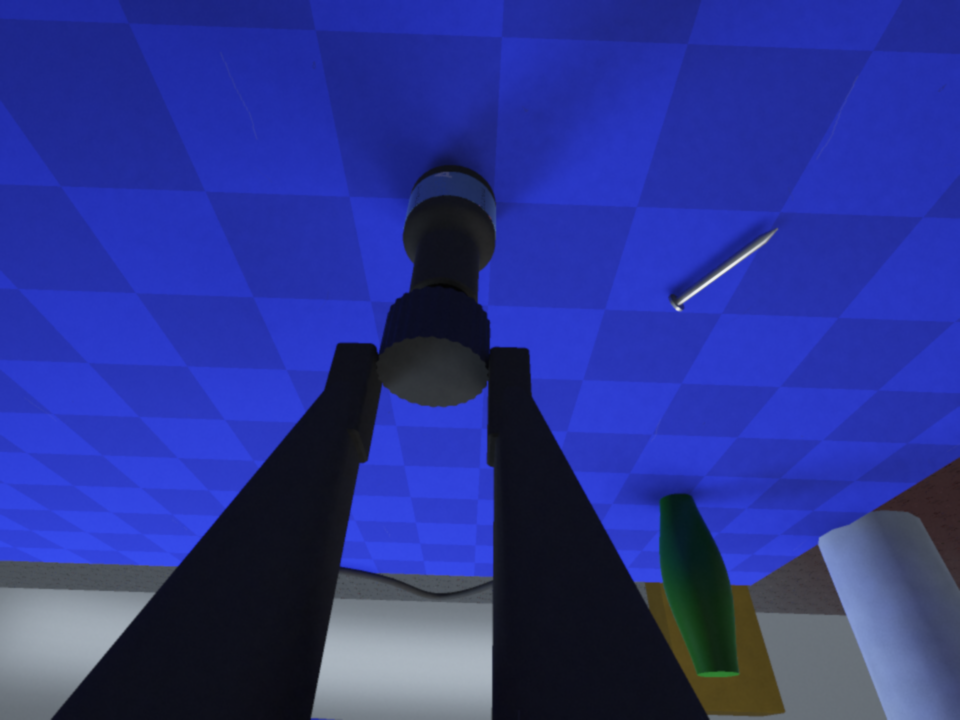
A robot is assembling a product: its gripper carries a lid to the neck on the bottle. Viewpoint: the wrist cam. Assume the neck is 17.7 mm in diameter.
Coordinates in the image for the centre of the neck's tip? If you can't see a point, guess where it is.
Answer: (442, 304)
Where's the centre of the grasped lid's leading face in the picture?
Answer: (438, 325)
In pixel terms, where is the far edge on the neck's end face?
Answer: (440, 328)
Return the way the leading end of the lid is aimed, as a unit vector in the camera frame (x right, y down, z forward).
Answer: [0.04, -0.76, 0.65]
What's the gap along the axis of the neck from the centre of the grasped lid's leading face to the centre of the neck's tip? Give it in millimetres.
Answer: 8.0 mm
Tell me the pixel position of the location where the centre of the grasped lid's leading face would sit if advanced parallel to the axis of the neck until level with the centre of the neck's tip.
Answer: (441, 302)
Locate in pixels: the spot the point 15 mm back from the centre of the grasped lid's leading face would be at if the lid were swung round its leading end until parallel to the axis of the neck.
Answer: (433, 375)
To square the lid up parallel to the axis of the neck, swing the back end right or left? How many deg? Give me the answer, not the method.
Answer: Right, 1°
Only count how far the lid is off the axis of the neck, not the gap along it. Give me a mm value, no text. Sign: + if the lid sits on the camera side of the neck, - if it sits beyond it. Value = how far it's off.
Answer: 0.7
